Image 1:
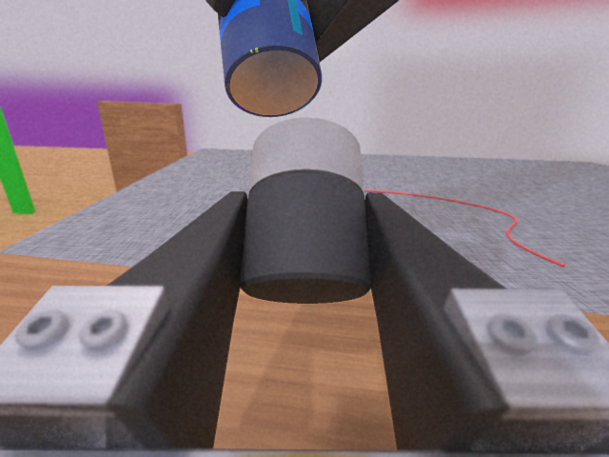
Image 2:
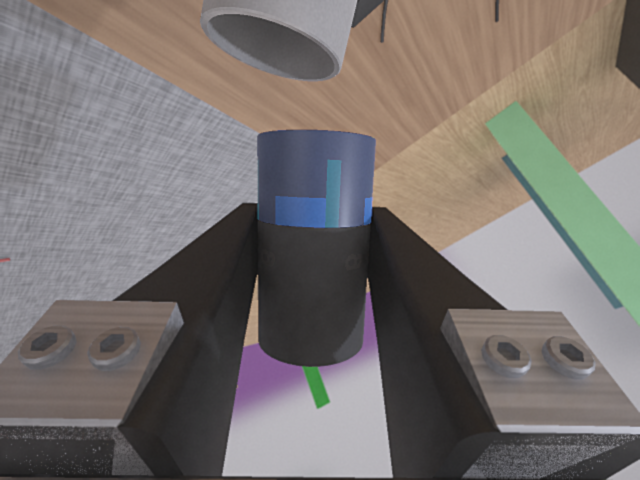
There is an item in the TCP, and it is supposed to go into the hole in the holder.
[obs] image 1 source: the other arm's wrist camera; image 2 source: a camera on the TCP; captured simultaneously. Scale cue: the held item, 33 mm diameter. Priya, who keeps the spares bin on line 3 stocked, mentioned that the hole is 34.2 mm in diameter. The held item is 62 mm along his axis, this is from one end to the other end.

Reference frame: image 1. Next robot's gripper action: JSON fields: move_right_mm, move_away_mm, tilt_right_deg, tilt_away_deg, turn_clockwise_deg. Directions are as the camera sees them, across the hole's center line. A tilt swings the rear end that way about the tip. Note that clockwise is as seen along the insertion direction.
{"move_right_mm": 11.7, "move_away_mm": 11.8, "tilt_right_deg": 10, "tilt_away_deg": 7, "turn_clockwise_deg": 0}
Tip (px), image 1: [274, 87]
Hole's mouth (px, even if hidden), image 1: [306, 155]
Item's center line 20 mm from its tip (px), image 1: [267, 41]
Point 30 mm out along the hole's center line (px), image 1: [306, 92]
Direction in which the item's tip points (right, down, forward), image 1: [0.15, 0.95, -0.27]
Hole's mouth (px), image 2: [273, 52]
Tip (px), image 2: [316, 137]
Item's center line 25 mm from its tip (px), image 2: [314, 225]
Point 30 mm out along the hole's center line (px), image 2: [250, 163]
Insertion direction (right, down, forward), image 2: [0.24, -0.96, -0.14]
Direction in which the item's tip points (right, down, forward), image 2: [0.03, -0.98, -0.19]
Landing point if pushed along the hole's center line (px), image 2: [332, 68]
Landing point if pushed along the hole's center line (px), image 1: [271, 130]
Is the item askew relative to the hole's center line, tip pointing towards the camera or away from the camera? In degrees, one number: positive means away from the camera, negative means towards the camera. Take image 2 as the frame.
-1
